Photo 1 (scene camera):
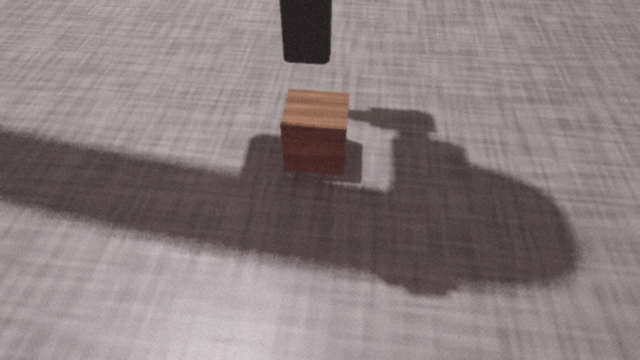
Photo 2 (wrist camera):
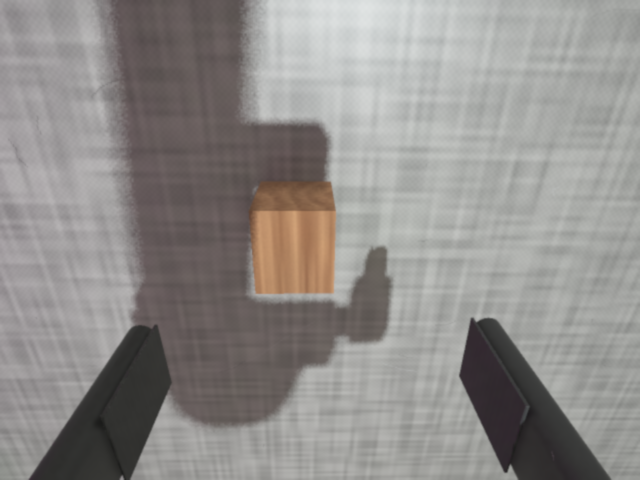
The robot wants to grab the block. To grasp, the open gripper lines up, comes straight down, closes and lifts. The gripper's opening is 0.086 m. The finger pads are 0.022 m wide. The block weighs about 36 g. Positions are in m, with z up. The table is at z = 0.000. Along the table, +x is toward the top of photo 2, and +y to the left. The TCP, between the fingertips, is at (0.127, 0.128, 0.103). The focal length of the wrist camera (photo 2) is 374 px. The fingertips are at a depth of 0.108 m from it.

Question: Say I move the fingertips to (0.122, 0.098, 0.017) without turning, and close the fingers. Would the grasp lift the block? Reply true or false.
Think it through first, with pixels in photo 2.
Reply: Open fingertips: (286, 238) and (457, 235)
Their height above the table: 0.017 m
Way in: a finger hits the block at (283, 282).
Answer: false
